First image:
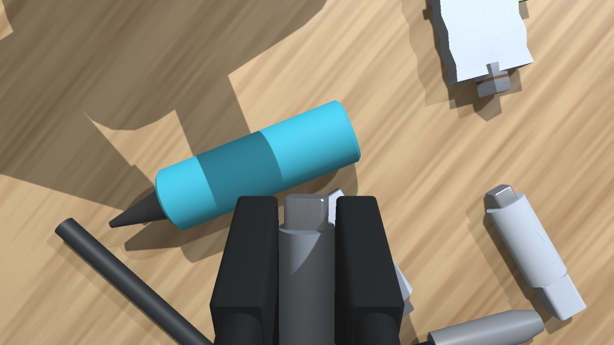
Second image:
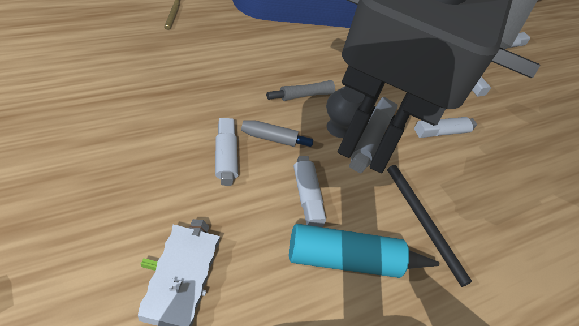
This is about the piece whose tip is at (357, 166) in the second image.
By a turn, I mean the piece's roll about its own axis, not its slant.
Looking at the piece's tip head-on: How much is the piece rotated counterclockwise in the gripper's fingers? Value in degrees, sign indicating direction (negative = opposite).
-6.9
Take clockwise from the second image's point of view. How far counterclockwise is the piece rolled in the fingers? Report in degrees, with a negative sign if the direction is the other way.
-6.9
